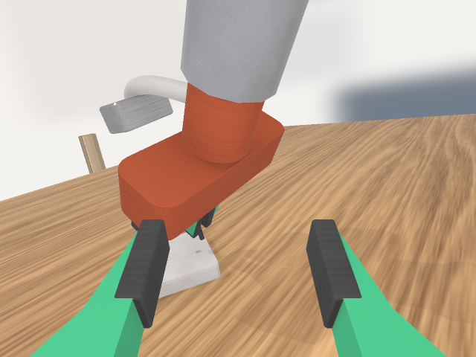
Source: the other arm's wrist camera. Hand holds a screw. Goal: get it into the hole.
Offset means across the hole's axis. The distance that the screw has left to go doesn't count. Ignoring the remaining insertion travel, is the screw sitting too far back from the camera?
Yes.

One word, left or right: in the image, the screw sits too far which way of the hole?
right

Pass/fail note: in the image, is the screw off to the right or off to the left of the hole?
Off to the right

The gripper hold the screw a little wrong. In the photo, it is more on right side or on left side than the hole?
Right side
